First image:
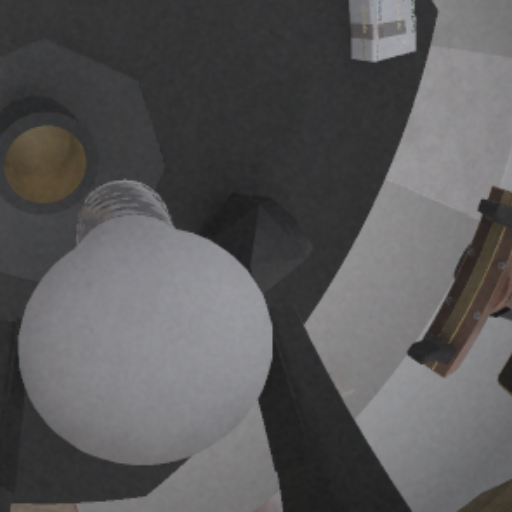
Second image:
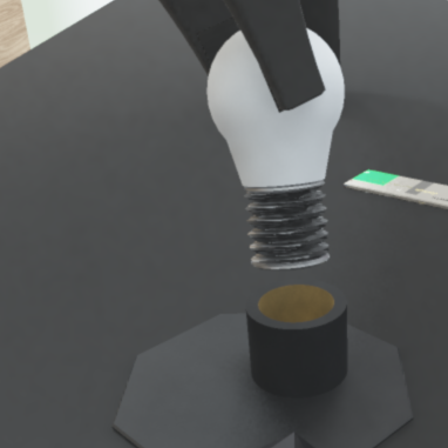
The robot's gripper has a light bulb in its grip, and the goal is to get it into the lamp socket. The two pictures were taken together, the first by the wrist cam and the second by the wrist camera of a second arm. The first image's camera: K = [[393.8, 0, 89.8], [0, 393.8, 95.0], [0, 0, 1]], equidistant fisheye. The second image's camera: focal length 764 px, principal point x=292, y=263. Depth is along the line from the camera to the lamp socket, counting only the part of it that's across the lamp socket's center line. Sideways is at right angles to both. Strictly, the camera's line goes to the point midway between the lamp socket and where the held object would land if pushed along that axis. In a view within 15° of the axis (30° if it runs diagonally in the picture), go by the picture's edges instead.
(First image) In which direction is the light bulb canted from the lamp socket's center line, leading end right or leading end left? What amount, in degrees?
11° right
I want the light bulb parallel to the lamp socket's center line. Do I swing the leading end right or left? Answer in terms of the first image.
Left
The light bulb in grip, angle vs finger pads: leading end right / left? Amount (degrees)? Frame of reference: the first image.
0°
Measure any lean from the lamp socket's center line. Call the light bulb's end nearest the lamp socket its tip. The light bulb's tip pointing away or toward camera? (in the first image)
away
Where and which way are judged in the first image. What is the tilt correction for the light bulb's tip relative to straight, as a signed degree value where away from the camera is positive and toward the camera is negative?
-10°
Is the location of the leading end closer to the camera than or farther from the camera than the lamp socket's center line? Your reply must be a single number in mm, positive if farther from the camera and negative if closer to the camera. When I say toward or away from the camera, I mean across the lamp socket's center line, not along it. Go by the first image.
15.7
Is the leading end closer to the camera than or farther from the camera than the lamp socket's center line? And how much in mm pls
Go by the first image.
15.7 mm farther
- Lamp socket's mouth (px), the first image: x=45, y=165
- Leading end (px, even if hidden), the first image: x=122, y=218
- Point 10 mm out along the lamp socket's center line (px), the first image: x=50, y=177
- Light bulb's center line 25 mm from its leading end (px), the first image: x=130, y=263
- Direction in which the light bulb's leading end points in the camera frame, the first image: [0.00, -0.12, 0.99]
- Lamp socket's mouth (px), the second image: x=296, y=302
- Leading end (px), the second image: x=290, y=262
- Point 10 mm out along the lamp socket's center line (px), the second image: x=295, y=278
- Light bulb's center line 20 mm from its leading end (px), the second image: x=285, y=200
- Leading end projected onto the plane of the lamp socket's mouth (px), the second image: x=294, y=331
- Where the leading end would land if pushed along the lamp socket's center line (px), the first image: x=97, y=184
